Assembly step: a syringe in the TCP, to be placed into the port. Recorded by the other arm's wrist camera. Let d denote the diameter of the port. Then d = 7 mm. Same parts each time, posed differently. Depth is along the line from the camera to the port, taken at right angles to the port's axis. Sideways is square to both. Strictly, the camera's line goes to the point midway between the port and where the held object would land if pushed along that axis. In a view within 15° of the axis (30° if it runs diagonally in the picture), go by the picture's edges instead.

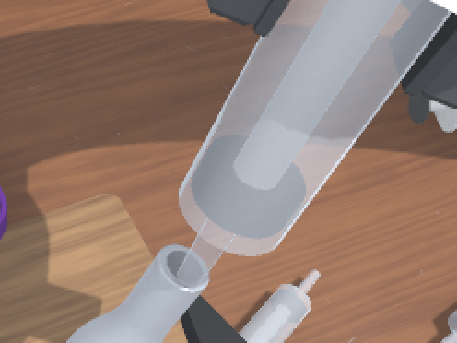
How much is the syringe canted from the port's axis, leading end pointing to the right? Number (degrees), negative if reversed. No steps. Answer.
4

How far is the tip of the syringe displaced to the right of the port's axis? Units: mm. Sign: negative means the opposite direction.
1.8

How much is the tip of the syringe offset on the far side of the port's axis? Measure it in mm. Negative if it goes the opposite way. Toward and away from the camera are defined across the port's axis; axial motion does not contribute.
-2.0

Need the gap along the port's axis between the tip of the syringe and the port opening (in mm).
0.3 mm

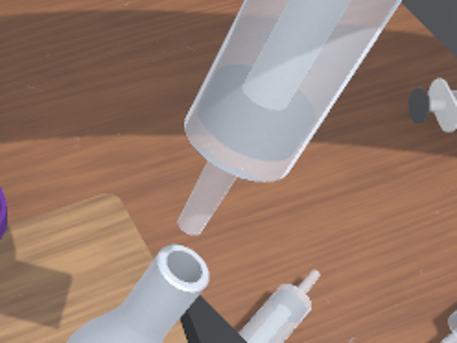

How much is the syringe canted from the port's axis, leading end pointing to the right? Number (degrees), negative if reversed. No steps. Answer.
5

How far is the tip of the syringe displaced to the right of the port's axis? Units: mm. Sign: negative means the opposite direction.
-3.4

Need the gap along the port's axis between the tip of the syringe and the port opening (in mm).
9.6 mm

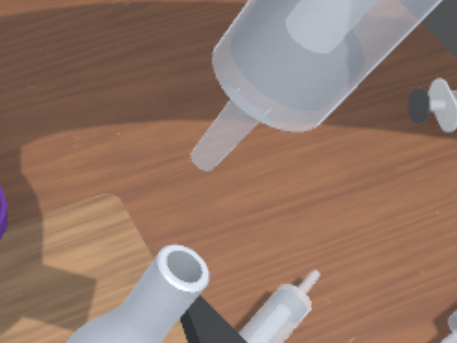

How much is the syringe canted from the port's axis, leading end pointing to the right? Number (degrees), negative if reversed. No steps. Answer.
-5

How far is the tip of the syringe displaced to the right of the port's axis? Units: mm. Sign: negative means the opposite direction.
-7.7

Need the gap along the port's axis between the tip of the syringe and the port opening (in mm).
24.0 mm

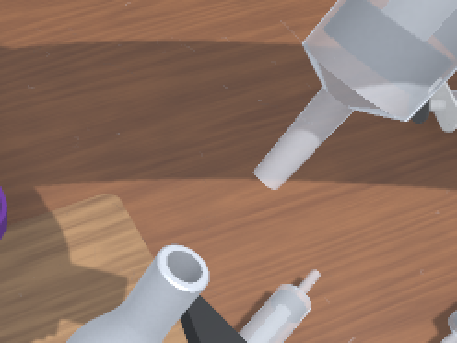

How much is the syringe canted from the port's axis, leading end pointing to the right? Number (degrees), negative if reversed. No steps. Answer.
-4

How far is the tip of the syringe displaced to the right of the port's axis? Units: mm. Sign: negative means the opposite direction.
1.7

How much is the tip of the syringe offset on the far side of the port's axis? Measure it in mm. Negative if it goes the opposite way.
-3.0

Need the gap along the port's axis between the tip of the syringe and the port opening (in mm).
27.7 mm
